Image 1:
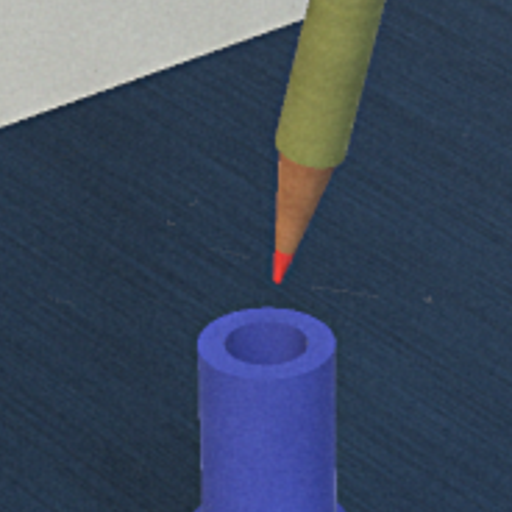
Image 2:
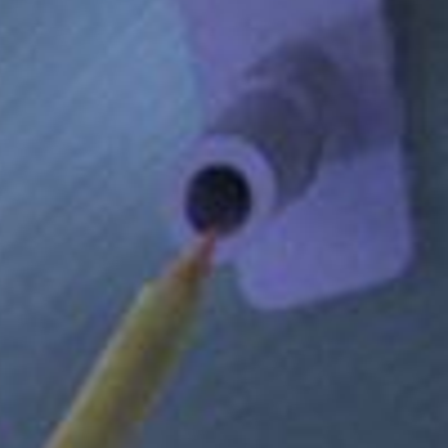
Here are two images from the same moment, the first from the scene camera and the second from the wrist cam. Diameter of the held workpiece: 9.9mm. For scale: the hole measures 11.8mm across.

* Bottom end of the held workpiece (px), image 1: [277, 280]
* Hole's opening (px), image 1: [266, 343]
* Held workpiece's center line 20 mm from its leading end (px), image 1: [306, 162]
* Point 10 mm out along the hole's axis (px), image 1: [265, 281]
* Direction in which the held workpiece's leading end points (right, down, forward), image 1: [-0.24, 0.78, 0.58]
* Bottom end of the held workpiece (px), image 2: [215, 230]
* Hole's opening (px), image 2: [217, 202]
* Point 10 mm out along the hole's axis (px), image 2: [202, 221]
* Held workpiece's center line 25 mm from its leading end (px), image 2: [162, 320]
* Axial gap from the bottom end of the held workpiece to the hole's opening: 9.0 mm
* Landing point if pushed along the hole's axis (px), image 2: [228, 213]
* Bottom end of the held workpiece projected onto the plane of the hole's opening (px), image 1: [278, 335]
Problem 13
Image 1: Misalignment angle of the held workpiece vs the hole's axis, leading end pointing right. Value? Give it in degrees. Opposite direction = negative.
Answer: -12
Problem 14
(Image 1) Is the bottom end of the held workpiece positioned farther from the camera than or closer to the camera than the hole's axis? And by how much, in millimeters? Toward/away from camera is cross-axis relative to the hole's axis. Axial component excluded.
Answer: 2.0 mm farther
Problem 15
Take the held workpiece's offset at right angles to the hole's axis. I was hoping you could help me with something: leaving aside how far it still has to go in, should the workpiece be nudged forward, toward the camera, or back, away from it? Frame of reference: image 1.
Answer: forward
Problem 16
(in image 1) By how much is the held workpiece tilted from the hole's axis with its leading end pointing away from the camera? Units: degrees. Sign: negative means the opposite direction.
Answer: 4
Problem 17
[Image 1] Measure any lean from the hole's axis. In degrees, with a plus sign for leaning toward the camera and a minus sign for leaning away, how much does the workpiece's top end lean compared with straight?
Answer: +4°
